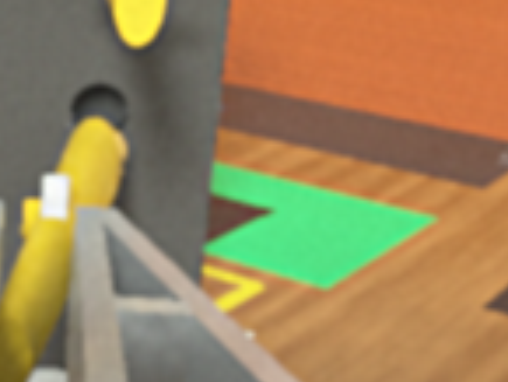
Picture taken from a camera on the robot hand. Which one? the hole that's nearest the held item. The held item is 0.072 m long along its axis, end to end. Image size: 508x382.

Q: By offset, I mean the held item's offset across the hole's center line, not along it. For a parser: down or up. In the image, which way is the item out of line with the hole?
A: down

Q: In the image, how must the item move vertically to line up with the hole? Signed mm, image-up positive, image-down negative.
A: +3 mm

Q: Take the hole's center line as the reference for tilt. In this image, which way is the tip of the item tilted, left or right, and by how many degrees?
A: Right, 7 degrees

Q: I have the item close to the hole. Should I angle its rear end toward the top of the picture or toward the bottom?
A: Bottom

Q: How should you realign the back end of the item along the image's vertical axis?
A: Tilt it down

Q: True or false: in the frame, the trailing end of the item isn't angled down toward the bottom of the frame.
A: True
